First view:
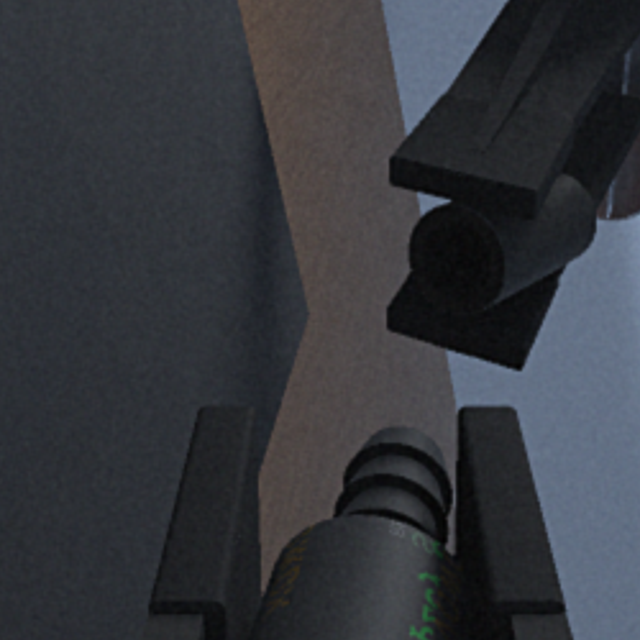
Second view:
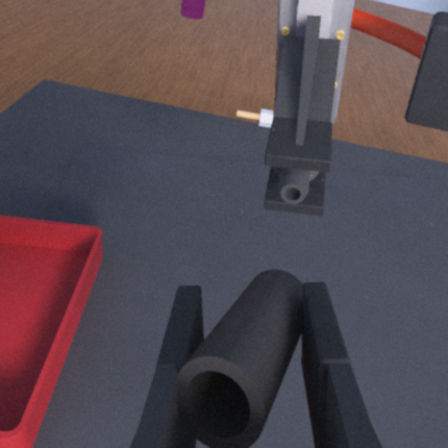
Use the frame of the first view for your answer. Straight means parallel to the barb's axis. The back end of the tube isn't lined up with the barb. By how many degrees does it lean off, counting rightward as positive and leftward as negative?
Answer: +24.5°
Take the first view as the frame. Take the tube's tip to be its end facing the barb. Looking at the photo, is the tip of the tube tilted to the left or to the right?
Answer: To the left.
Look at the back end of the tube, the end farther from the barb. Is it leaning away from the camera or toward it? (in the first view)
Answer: Away
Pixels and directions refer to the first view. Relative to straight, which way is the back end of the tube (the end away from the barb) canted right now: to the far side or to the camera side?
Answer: Far side
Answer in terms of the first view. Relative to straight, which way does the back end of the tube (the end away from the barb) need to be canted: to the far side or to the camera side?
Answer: Camera side
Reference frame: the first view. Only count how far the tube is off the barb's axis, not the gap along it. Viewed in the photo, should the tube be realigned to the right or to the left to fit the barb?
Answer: Left
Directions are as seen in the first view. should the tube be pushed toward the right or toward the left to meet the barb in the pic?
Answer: toward the left
